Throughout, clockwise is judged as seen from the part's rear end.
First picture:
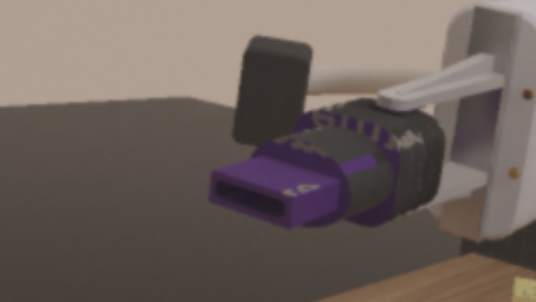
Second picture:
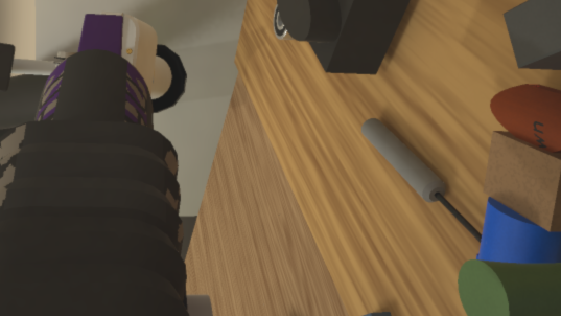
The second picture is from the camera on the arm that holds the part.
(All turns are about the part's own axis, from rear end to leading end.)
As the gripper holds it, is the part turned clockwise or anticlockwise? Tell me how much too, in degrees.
clockwise, 2°
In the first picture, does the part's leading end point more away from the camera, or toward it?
toward
